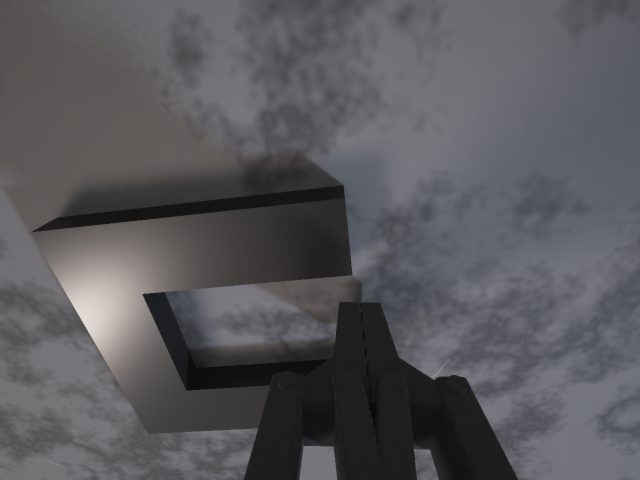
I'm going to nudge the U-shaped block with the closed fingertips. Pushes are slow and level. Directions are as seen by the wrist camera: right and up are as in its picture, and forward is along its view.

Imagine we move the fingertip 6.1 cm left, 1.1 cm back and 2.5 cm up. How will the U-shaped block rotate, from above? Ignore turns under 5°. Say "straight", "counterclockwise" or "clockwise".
counterclockwise

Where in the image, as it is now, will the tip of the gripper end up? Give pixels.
(166, 251)

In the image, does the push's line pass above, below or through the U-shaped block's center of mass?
Above it

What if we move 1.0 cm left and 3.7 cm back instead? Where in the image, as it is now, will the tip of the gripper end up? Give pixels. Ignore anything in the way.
(333, 363)

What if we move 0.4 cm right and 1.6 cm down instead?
(370, 370)

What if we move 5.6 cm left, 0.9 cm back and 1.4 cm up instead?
(184, 287)

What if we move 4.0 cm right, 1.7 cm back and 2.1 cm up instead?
(501, 265)
